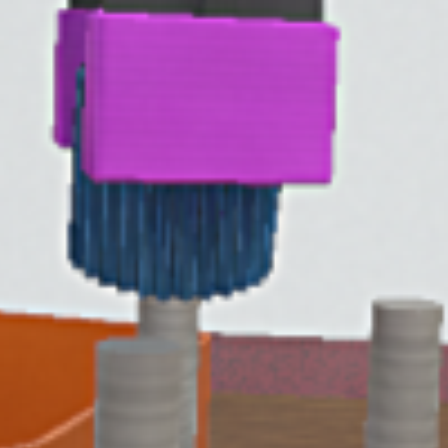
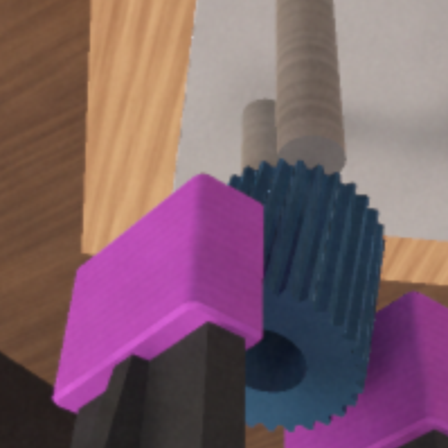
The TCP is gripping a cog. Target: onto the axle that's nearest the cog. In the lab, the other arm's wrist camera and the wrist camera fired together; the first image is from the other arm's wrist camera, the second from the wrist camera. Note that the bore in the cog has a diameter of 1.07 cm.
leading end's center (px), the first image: (170, 258)
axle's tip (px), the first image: (139, 345)
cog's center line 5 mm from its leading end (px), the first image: (173, 219)
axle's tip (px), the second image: (311, 159)
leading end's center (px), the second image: (297, 230)
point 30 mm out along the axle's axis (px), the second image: (319, 347)
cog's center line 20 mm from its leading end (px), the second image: (267, 343)
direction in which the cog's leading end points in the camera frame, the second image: [0.20, -0.46, 0.86]
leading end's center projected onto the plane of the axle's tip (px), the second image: (295, 170)
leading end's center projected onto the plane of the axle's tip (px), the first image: (167, 345)
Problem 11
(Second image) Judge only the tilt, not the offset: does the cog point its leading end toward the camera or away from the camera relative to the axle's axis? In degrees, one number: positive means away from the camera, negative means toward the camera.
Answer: 11
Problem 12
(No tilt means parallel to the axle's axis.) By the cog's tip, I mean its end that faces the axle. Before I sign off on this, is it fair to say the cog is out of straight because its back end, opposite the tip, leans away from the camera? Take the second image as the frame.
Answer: No
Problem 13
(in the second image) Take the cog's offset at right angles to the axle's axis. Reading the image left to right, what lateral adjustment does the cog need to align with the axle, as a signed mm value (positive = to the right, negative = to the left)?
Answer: +2.4 mm
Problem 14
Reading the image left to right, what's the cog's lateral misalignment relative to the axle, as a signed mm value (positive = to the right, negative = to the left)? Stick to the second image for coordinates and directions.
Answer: -2.4 mm
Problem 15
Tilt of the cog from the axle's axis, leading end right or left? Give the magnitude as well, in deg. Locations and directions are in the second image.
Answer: right, 11 deg
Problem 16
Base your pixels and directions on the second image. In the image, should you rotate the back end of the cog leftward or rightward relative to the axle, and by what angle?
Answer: Rightward, 11°
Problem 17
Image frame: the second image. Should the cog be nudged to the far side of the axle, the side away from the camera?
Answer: No
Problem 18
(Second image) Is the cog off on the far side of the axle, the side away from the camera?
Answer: Yes
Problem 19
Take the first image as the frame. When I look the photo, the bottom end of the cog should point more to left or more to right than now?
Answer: right
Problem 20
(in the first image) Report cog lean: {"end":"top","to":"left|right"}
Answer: {"end":"top","to":"right"}
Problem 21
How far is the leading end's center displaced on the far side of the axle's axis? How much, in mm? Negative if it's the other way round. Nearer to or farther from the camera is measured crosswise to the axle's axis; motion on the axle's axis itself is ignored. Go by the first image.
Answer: 0.4
